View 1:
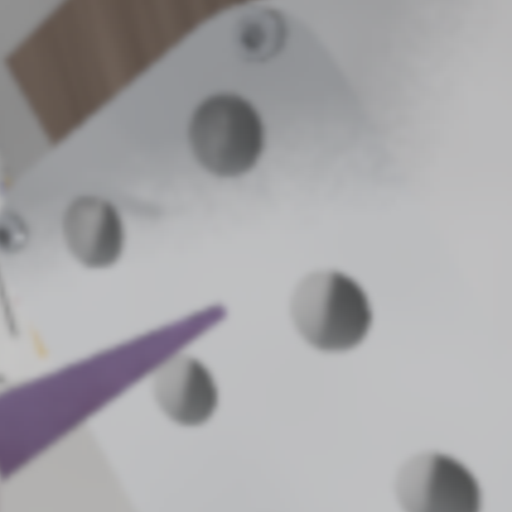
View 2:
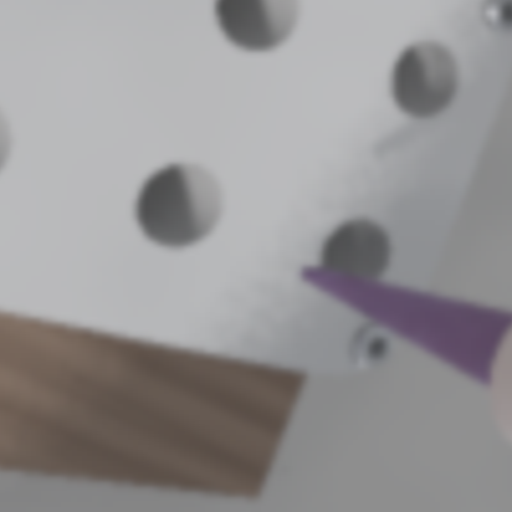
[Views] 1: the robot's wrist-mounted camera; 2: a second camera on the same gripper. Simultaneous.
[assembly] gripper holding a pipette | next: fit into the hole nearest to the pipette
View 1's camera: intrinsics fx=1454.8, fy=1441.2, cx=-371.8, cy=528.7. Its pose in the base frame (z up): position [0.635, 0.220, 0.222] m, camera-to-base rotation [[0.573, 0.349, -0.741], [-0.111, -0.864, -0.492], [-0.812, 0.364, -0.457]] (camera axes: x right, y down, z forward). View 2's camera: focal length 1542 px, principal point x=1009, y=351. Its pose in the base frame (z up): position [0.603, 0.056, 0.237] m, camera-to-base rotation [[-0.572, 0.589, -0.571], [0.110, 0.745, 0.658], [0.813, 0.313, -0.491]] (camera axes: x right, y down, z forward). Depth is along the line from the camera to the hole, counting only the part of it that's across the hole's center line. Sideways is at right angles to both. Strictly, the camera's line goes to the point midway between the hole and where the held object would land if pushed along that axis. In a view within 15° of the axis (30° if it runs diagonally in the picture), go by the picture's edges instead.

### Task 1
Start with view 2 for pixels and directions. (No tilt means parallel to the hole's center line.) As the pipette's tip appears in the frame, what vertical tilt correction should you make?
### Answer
Tip tilted up

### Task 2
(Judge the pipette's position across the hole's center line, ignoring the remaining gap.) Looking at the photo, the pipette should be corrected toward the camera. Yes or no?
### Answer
Yes

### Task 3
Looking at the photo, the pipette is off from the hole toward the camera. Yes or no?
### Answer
No

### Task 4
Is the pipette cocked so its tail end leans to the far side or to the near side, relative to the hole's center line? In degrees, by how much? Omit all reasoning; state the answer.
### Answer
3° to the near side

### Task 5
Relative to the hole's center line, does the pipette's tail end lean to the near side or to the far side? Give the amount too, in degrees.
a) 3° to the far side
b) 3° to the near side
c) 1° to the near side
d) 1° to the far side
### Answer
b
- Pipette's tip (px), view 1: x=219, y=311
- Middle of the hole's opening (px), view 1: x=329, y=311
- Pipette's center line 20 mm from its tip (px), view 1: x=98, y=379
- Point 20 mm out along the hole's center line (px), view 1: x=222, y=364
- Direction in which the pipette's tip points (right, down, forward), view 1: [0.81, -0.43, 0.41]
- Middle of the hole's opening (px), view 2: x=180, y=205
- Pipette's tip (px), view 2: x=307, y=273
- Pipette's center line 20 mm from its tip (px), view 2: x=415, y=315
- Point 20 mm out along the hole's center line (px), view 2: x=282, y=254
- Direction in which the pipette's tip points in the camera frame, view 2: [-0.81, -0.25, 0.53]
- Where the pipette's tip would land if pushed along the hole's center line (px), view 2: x=218, y=229
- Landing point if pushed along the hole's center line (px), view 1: x=315, y=266
